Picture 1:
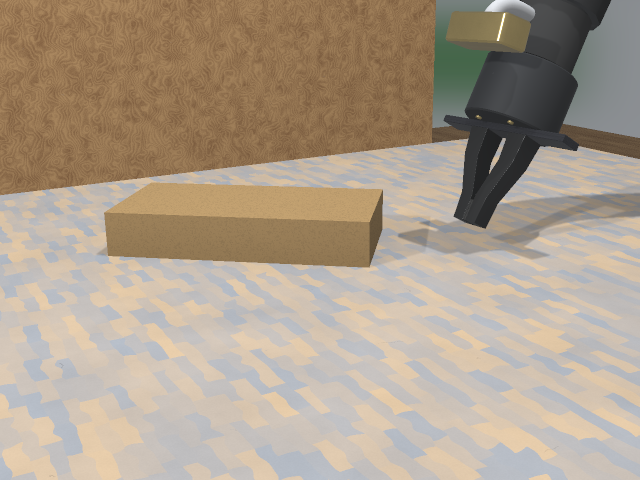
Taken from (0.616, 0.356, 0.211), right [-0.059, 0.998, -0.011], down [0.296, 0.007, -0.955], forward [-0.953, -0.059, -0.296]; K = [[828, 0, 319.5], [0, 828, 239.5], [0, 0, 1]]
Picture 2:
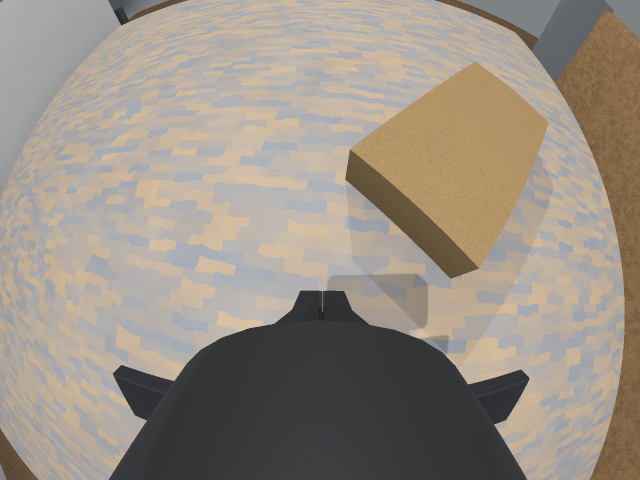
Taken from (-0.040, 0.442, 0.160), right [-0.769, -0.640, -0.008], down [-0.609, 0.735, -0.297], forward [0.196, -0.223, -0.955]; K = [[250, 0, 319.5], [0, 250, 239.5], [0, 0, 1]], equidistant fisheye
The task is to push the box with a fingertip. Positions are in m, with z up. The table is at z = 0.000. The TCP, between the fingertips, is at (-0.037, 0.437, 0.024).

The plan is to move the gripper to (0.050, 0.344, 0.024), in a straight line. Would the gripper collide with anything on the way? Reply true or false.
false

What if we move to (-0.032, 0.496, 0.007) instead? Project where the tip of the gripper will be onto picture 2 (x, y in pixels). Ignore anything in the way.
(255, 369)

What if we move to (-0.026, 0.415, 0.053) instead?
(335, 247)
